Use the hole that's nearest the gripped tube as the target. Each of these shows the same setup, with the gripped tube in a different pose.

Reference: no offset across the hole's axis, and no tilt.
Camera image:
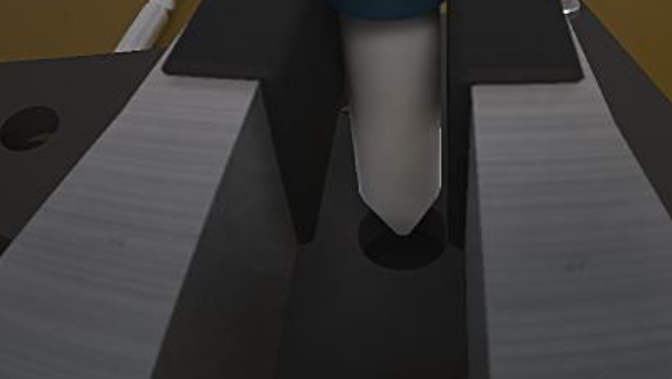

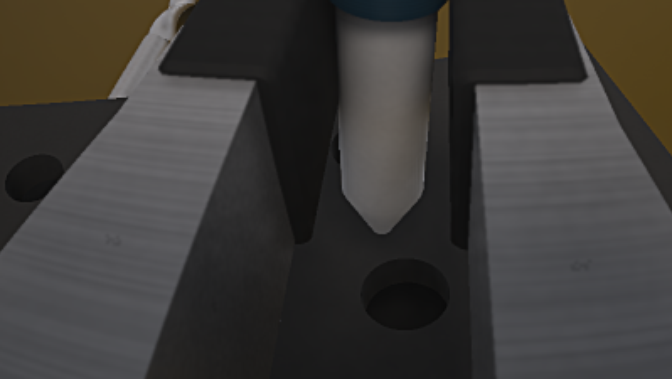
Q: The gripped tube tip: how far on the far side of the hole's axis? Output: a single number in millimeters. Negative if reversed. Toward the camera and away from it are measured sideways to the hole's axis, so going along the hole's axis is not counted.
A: 4.8
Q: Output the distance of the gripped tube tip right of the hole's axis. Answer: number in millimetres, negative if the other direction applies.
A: -2.1

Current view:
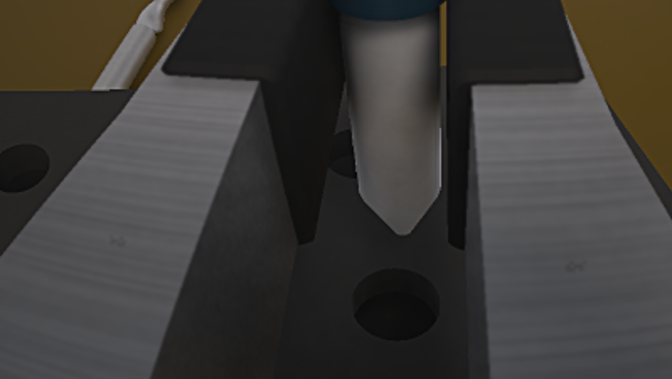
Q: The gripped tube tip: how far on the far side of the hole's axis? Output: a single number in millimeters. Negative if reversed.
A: 5.5
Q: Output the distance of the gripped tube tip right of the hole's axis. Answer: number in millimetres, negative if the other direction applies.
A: 0.5

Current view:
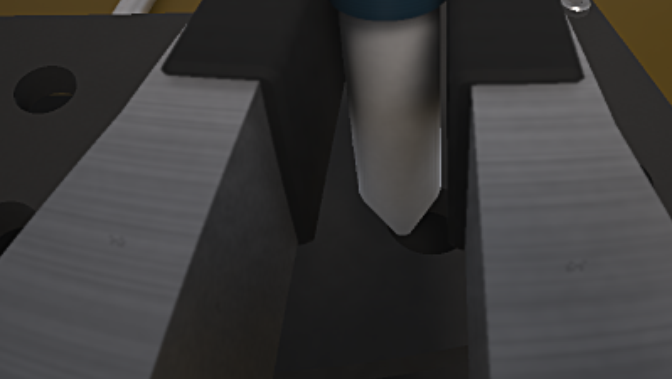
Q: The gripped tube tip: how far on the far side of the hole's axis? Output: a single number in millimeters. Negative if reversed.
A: -4.3
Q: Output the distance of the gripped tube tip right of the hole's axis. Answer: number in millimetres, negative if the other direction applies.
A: -3.1

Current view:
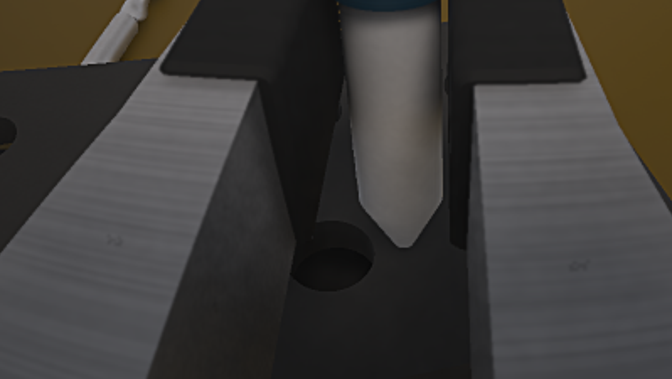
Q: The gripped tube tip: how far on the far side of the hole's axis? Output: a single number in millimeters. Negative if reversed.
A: -2.0
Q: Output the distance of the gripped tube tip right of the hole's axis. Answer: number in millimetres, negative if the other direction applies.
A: 9.3

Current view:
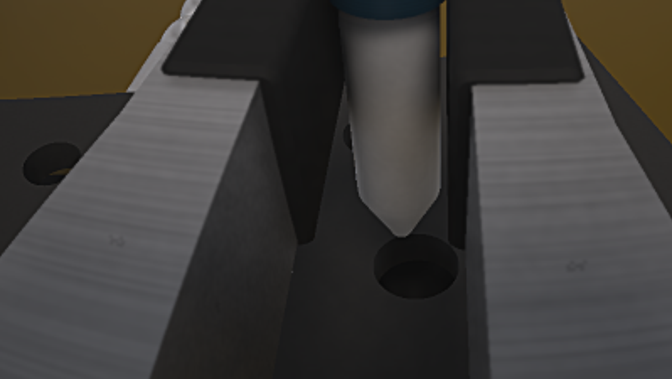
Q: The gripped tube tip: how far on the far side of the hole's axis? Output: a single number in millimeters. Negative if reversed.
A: -0.6
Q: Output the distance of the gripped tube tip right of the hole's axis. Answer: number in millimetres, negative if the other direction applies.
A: -1.5

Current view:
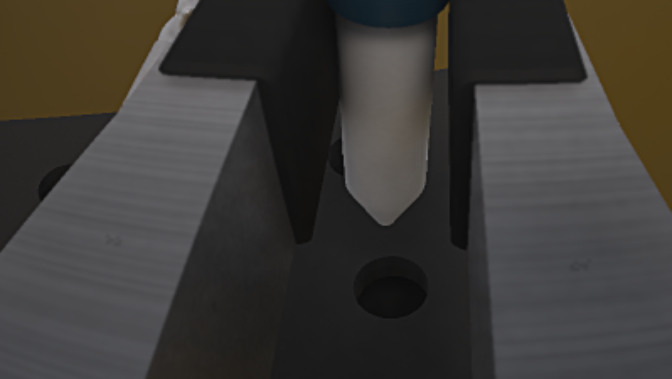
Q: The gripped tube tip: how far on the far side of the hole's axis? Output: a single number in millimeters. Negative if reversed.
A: -1.5
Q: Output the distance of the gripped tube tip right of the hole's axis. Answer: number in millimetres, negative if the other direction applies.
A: 0.3
